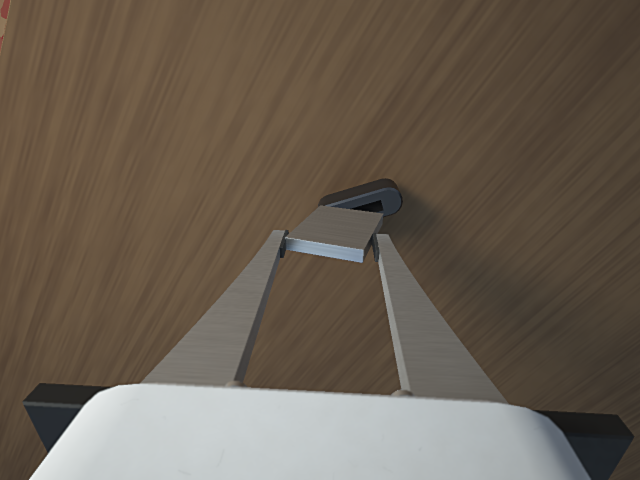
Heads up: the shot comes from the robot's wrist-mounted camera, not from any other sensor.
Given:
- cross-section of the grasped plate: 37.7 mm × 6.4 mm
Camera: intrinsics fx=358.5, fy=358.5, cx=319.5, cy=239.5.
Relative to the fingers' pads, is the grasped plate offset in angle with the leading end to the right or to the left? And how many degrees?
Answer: 16 deg right

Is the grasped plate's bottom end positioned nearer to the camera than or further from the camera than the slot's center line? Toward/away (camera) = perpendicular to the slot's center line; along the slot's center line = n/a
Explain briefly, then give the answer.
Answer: Leading end at (350, 214), slot at (353, 213)
Gap along the axis ≈ 24.9 mm
Pushed straight in, it lands at (349, 200)
Its miss has a component of 13.5 px nearer to the camera
Scale that way ≈ 1.44 px/mm
Offset = 13.5 / 1.44 = 9.4 mm
=> nearer

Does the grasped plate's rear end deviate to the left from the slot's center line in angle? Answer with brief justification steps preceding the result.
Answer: Leading end at (350, 214)
50 mm back along its center line: (323, 248)
If it were straight, that would be at (353, 255)
The difference has a component of 28.8 px to the left
At about 2.17 px/mm, that's 28.8 / 2.17 = 13.3 mm
Its rear end leans asin(13.3 / 50) = 15° that way, so its leading end points to the right
=> yes

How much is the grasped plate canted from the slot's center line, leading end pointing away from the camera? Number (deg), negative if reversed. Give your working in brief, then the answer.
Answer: Leading end at (350, 214)
50 mm back along its center line: (323, 248)
If it were straight, that would be at (353, 255)
The difference has a component of 6.6 px nearer to the camera
At about 1.93 px/mm, that's 6.6 / 1.93 = 3.4 mm
Its rear end leans asin(3.4 / 50) = 4° that way, so its leading end points further from the camera
=> 4

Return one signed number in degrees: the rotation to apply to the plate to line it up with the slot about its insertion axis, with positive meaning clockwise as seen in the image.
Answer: -19

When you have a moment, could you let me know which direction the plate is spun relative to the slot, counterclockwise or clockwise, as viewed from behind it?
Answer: Clockwise
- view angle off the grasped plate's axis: 23 deg
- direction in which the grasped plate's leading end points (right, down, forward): [0.32, -0.38, 0.87]
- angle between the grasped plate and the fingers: 16 deg
